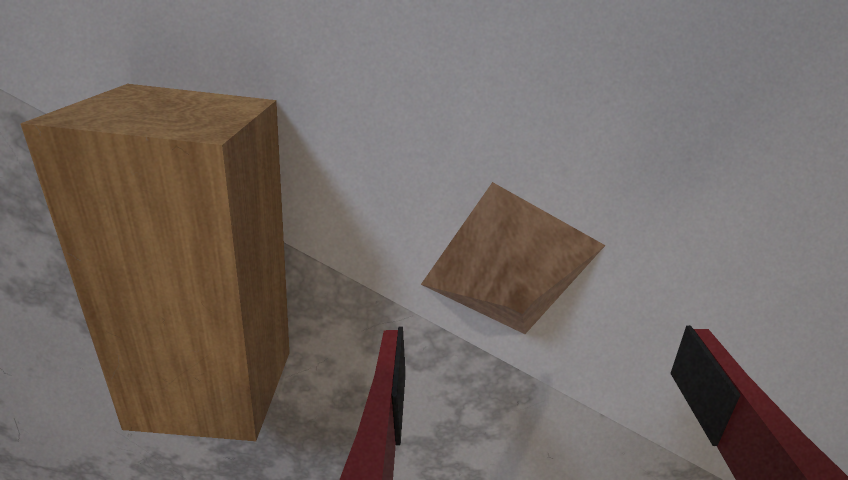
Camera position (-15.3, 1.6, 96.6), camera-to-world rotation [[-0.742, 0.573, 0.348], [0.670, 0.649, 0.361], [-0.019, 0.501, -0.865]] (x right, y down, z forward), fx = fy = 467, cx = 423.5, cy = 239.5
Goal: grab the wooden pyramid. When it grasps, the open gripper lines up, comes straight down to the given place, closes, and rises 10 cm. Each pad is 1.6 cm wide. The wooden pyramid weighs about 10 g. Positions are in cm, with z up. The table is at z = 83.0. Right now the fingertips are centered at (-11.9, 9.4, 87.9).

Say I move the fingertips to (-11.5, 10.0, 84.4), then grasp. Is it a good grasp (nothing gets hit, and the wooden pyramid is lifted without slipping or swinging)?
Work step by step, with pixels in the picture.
Open fingertips: (413, 288) and (623, 287)
Their height above the table: 1.4 cm
Way in: clear.
The fingers overlap it by 0.8 cm from their tips.
They meet a corner or a slope.
That's too steep for friction to hold.
Answer: No.

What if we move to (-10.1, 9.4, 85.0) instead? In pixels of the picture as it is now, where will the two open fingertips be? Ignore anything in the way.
(367, 313) and (581, 312)
